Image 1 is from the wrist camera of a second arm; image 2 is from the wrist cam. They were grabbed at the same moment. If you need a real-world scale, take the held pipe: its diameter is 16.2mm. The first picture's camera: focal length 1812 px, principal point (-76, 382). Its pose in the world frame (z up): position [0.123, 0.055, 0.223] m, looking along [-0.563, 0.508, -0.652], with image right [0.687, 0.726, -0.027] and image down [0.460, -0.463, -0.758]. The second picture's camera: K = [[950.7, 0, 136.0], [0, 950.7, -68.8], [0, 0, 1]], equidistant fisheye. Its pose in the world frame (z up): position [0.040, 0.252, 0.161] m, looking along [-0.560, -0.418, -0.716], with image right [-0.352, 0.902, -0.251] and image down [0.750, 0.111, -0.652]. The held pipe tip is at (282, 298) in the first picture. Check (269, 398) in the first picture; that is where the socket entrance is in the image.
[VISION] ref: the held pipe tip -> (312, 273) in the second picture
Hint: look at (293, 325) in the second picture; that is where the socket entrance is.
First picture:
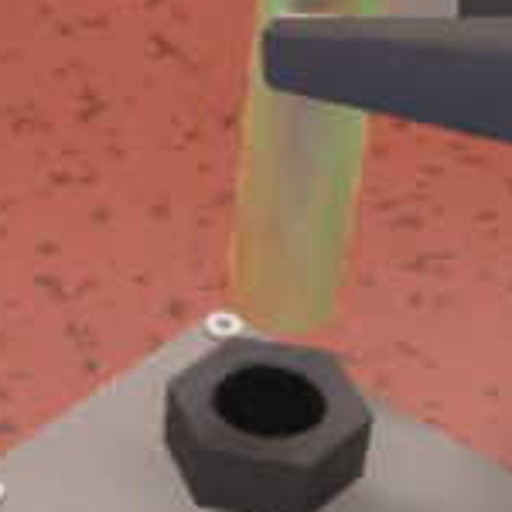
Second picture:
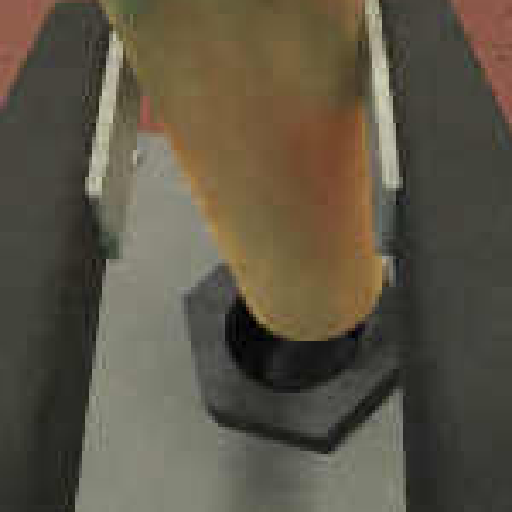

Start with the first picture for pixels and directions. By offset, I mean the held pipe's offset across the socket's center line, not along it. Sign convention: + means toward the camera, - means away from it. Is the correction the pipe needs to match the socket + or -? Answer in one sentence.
The correction is +.

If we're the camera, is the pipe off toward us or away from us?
away from us

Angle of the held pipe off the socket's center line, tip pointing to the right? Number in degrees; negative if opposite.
0
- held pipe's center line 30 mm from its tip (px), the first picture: (305, 122)
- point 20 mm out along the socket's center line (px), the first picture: (282, 292)
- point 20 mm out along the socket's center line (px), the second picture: (273, 271)
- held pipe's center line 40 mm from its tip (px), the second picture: (260, 92)
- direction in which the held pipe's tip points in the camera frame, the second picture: [0.25, 0.65, 0.72]
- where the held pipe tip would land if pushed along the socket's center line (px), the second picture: (323, 316)
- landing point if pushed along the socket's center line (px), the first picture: (272, 381)
